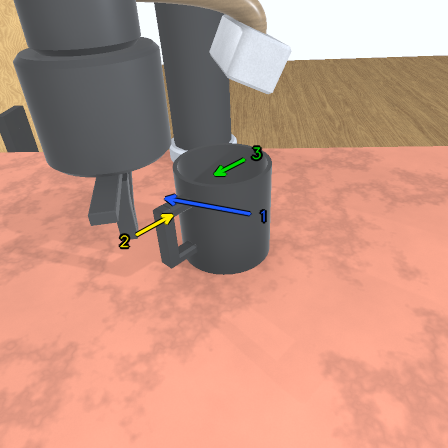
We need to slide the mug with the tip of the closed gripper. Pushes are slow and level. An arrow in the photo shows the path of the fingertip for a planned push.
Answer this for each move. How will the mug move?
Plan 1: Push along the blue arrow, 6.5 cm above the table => It slides, and turns clockwise by about 40° (seen from above).
